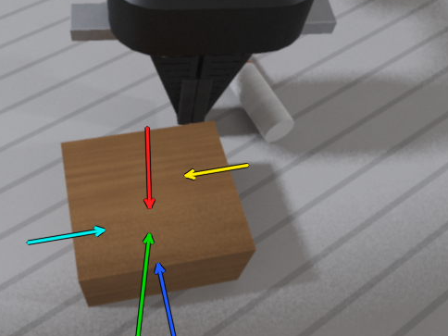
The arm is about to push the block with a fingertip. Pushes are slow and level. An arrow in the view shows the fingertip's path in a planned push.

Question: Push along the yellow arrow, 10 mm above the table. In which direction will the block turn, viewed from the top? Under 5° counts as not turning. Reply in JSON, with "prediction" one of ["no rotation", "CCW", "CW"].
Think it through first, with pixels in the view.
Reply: The push goes from (247, 165) to (186, 175).
In the view, it goes mostly left.
The center of mass is at (151, 213). Projected to the push's height, it's at (151, 220).
The push's line passes above the center of mass.
Pushing left, above the center of mass, turns it counterclockwise.
Answer: {"prediction": "CCW"}
